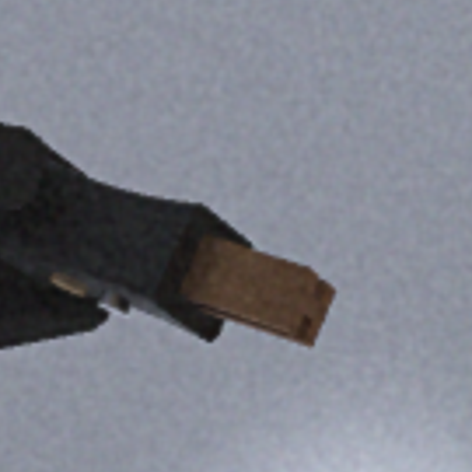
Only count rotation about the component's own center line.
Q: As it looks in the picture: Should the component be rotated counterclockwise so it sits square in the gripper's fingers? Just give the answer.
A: No

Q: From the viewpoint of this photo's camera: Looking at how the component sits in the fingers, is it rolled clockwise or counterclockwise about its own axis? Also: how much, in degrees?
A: Counterclockwise, 15 deg

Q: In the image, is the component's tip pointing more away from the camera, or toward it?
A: Toward
